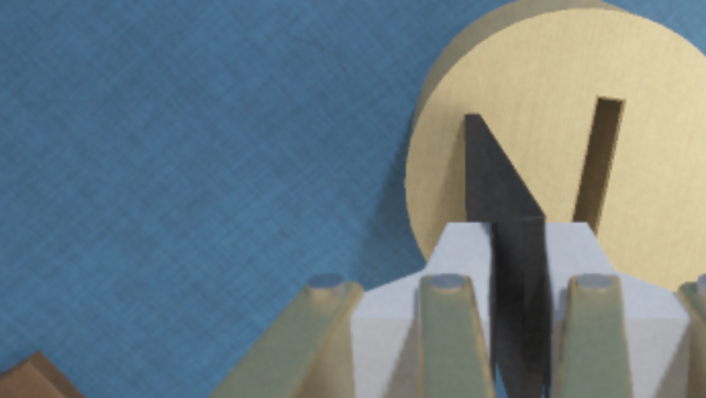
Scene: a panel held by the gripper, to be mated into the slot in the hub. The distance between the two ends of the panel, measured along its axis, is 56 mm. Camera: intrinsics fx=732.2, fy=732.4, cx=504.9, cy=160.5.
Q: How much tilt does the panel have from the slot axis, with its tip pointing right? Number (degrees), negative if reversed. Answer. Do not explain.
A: -6
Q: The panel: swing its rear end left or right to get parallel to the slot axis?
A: Left
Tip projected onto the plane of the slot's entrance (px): (472, 193)
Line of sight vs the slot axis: 22 degrees
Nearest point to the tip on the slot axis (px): (593, 185)
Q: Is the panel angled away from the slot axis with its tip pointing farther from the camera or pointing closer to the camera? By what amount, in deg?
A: 3 degrees closer
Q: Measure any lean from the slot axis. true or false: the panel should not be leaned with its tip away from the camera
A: false
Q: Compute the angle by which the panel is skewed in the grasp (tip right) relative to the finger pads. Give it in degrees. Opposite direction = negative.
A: -11
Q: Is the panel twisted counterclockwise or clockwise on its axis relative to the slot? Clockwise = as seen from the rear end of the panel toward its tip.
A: Counterclockwise
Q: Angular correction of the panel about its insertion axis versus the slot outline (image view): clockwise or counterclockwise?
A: clockwise
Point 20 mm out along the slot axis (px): (613, 219)
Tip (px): (472, 194)
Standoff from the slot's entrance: 0.7 mm
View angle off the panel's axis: 23 degrees
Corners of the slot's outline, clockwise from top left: (598, 98), (623, 102), (587, 265), (564, 262)
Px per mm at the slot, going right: 4.6
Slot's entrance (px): (592, 184)
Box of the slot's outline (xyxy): [564, 98, 623, 265]
